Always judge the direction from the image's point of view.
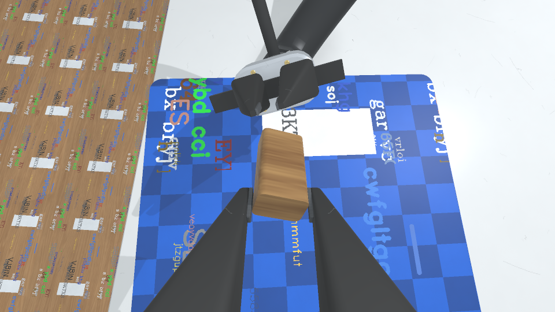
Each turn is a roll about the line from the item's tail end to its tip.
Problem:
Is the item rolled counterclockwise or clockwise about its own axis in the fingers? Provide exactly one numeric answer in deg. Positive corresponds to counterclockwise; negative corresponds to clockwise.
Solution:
-17
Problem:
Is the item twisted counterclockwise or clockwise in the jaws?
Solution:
clockwise
